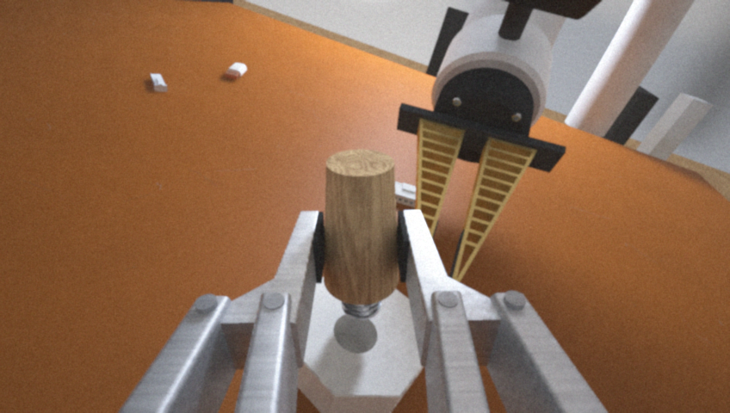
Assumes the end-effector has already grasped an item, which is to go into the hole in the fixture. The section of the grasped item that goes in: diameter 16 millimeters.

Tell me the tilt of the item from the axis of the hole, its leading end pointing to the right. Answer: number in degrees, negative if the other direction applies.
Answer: 15
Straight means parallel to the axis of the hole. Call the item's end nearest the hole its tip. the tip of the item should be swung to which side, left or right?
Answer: left
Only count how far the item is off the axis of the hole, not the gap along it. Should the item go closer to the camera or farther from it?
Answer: Closer
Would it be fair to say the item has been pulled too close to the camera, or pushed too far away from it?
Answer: pushed
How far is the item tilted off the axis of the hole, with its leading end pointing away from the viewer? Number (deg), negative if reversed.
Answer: -1
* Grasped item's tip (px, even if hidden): (361, 305)
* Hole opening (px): (355, 332)
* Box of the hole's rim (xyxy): [333, 313, 377, 353]
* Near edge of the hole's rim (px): (348, 351)
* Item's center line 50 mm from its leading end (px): (360, 191)
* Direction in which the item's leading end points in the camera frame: [0.00, 0.86, 0.51]
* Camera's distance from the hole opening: 14.0 cm
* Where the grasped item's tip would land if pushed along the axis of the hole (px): (356, 318)
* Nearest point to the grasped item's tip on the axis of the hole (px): (361, 318)
